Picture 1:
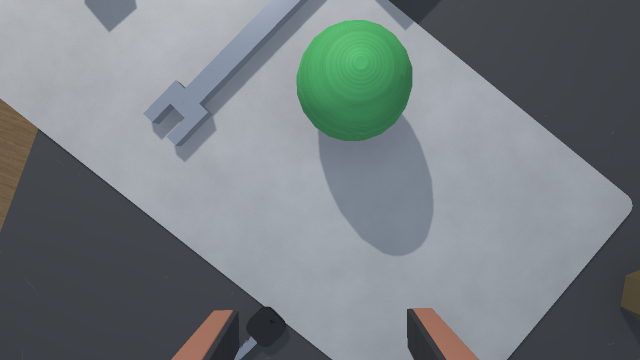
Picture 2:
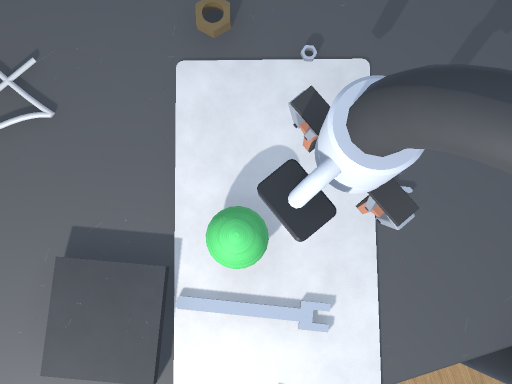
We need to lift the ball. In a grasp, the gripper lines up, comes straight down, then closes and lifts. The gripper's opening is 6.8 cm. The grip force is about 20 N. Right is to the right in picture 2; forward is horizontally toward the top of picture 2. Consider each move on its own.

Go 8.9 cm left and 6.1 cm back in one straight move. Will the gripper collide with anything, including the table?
No

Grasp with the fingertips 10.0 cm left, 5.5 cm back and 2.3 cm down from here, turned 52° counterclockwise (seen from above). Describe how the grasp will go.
It slips out of the fingers as they lift.

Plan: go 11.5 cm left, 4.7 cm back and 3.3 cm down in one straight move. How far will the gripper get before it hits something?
About 11.1 cm

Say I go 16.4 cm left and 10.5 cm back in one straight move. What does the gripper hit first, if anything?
Nothing

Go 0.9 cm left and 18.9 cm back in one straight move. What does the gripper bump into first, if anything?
Nothing
